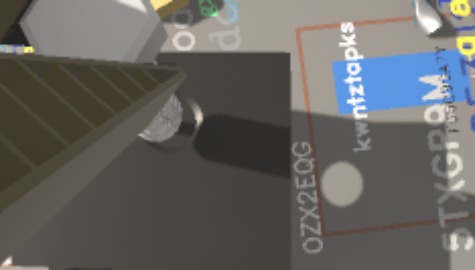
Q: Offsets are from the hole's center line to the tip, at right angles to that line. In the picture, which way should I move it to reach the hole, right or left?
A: right

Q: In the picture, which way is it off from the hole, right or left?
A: left

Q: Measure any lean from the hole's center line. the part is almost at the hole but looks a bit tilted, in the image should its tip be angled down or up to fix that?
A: its tip should be angled down.

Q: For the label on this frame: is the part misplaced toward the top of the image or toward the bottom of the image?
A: Bottom

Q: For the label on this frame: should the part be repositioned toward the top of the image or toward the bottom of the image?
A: Top

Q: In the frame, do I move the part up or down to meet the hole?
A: up

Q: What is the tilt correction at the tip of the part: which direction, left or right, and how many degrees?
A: Left, 3°
